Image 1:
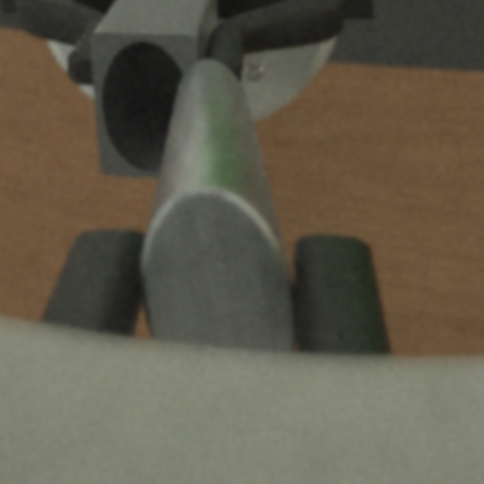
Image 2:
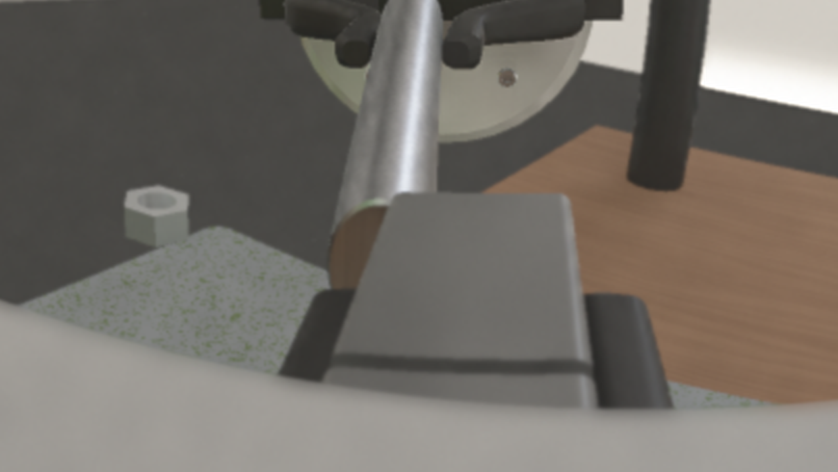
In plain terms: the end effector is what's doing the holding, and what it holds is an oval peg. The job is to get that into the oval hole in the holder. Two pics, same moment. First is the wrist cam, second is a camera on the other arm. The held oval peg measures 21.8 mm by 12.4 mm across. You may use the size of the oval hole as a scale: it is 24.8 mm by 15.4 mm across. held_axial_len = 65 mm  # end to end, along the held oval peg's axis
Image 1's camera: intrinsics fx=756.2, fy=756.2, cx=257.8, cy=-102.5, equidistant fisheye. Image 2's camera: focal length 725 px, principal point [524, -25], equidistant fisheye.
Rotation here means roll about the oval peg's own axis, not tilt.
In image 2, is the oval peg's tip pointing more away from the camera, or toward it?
Toward
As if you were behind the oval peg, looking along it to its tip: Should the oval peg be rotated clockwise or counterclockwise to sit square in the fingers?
Clockwise
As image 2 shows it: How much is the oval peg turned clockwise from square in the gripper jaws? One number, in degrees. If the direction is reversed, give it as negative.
9
